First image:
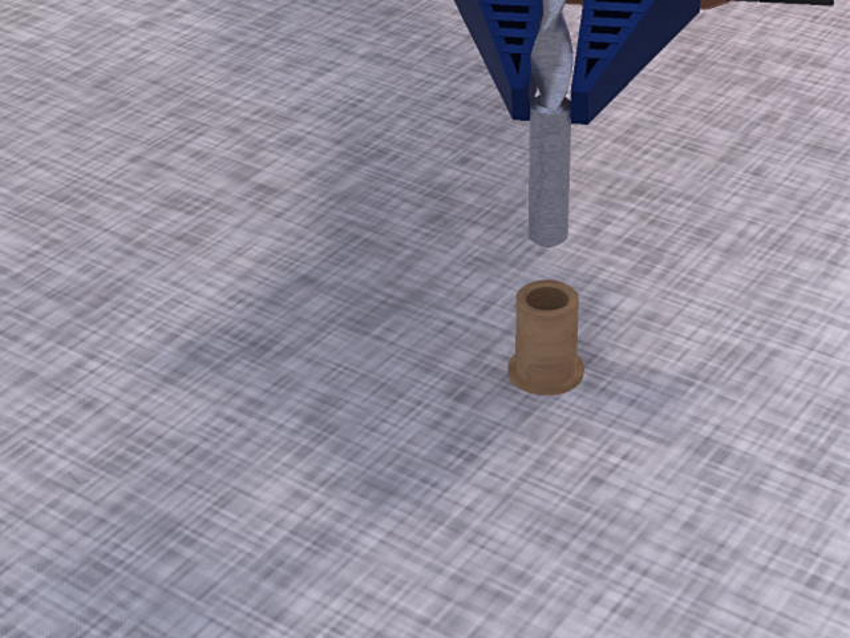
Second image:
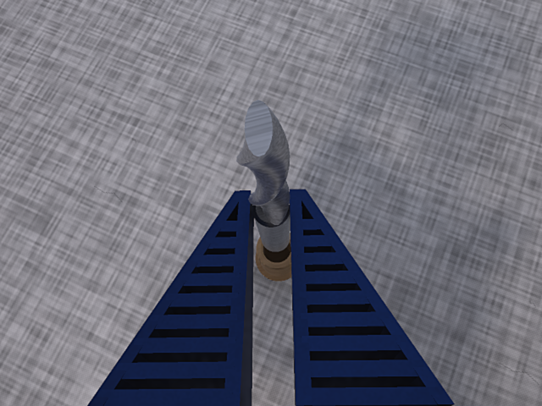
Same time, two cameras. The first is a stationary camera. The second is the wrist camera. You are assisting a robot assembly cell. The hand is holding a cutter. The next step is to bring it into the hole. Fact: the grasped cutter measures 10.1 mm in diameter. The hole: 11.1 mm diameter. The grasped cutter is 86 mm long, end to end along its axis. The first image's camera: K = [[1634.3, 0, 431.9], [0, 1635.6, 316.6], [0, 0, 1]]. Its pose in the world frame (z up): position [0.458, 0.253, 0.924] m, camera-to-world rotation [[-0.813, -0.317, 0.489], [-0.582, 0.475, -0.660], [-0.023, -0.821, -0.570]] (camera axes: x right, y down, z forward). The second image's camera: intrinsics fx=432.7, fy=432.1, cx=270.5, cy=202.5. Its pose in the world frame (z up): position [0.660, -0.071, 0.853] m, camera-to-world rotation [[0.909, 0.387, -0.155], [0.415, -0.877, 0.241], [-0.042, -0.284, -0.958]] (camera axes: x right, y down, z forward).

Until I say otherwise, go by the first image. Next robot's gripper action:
It's lined up and straight, so guide it straight in.
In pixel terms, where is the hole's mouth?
[547, 296]
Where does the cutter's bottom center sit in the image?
[548, 238]
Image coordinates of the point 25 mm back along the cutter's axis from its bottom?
[549, 151]
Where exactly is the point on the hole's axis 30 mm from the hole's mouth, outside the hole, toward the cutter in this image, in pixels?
[549, 196]
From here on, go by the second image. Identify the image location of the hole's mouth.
[276, 248]
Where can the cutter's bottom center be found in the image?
[275, 238]
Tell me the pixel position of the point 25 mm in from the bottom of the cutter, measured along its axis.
[272, 220]
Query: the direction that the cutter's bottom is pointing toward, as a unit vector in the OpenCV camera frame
[0.04, 0.28, 0.96]
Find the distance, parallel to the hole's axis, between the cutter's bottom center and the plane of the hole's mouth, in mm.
17.8 mm
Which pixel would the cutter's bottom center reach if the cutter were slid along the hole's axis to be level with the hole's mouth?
[277, 247]
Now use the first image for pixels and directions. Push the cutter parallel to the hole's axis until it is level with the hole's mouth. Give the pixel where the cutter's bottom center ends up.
[546, 297]
